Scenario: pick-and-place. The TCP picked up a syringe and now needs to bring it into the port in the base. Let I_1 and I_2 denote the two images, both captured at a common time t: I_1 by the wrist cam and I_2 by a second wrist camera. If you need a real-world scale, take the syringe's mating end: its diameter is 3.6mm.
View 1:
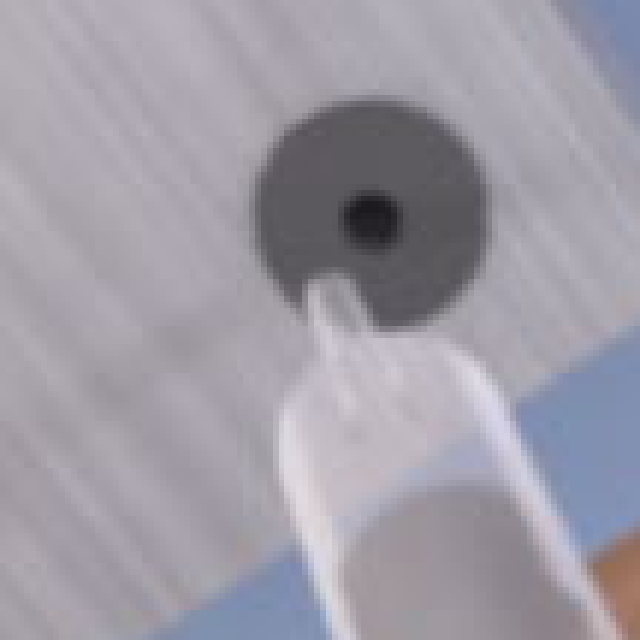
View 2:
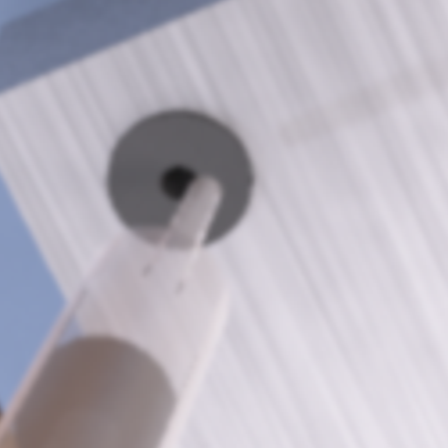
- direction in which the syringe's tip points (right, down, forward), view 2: [0.24, -0.31, 0.92]
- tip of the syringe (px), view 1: (331, 295)
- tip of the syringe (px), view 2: (206, 190)
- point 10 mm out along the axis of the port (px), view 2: (173, 223)

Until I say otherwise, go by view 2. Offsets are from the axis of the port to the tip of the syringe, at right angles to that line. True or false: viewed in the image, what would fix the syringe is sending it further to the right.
False

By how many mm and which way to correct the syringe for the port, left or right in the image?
2.7 mm left
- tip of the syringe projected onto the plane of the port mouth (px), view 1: (331, 261)
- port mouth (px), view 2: (179, 183)
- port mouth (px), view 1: (371, 221)
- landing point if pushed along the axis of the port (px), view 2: (208, 164)

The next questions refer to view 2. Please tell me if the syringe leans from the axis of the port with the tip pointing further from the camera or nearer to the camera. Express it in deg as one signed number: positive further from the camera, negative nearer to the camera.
+1

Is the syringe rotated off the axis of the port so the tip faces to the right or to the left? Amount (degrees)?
8 deg right

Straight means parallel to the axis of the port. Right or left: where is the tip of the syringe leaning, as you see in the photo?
right
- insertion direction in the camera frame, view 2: [0.11, -0.35, 0.93]
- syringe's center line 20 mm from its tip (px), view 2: (167, 271)
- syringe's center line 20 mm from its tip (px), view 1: (378, 410)
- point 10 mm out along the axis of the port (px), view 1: (373, 271)

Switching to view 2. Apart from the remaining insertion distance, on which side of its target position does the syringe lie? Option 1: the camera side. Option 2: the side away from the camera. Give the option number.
1

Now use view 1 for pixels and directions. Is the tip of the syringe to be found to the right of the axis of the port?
no

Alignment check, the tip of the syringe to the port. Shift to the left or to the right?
right
